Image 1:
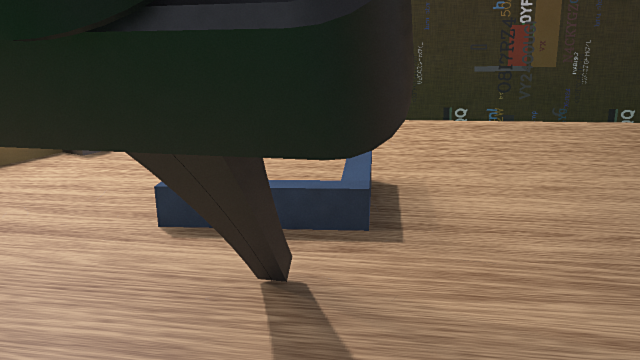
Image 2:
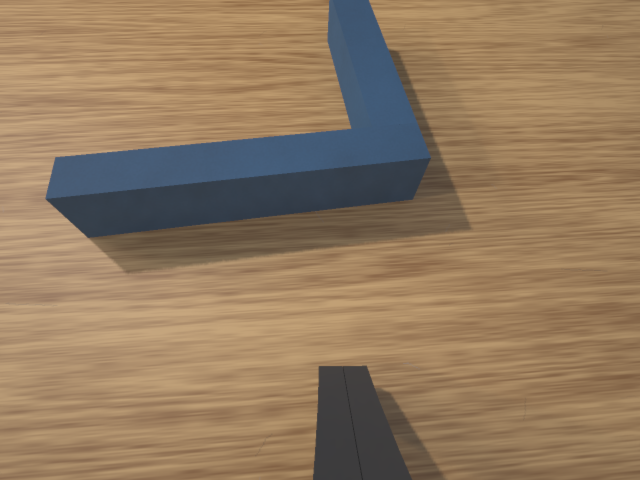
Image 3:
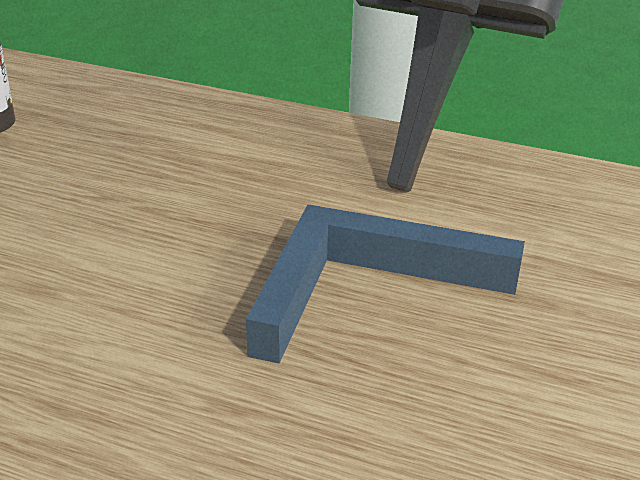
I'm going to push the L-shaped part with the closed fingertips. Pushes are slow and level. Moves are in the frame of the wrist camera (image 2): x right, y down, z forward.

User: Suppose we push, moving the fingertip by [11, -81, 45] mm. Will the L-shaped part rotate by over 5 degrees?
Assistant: Yes.
